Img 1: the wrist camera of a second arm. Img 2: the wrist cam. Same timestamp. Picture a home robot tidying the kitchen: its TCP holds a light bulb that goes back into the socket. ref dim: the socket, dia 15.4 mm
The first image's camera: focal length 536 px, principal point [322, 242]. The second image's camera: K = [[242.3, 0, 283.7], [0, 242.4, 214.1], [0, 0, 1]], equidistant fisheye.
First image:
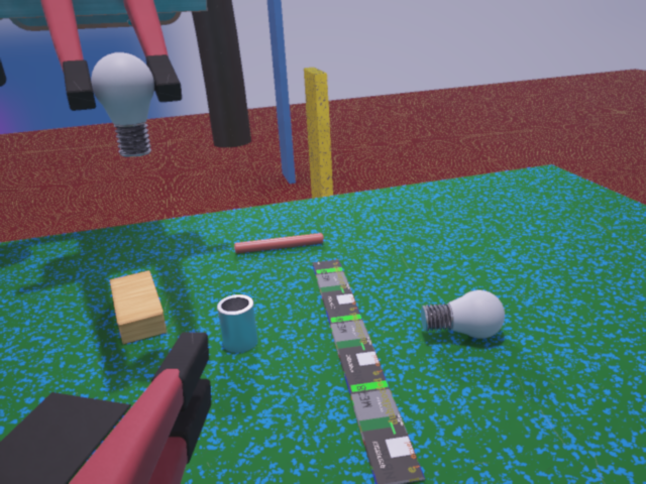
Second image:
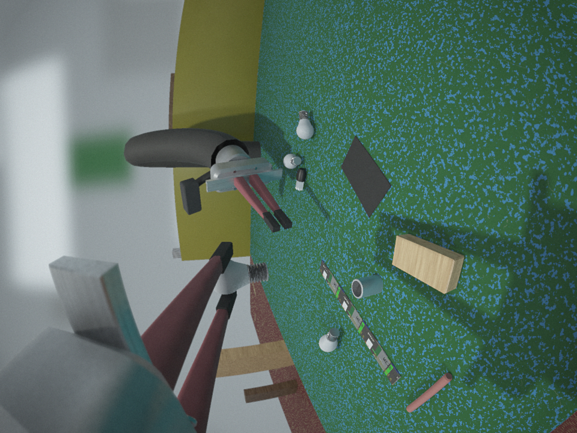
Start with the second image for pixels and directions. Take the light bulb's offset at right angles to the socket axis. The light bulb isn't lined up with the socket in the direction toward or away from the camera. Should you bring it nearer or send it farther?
Farther
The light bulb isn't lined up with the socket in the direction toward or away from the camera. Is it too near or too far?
Too near
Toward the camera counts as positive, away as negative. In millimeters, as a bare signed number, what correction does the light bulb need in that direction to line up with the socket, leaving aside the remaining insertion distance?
-21.8
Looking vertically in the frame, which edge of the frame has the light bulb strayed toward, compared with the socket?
The top edge
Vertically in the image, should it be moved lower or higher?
Lower
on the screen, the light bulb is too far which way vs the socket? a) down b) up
b
